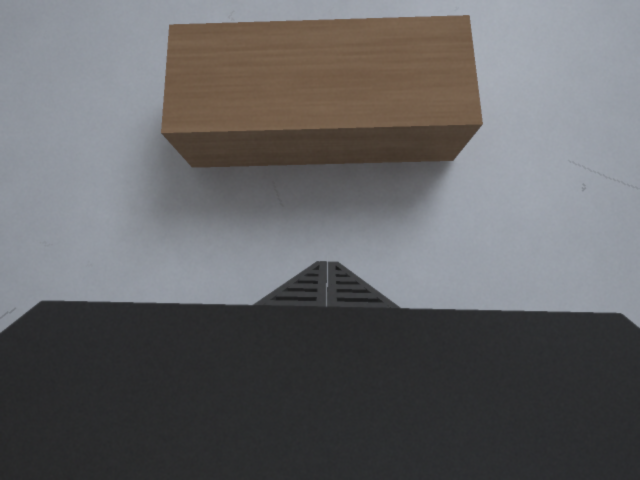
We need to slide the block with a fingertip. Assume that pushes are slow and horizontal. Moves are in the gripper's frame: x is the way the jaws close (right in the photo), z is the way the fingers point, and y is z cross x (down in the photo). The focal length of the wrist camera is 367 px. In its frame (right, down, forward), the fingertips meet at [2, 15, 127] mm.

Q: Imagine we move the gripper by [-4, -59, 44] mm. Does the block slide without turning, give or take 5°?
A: Yes

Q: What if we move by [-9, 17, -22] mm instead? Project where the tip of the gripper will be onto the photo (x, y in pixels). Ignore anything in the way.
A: [295, 363]

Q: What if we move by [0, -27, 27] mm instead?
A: [328, 183]

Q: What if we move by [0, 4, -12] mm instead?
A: [326, 311]

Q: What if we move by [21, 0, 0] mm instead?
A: [388, 283]
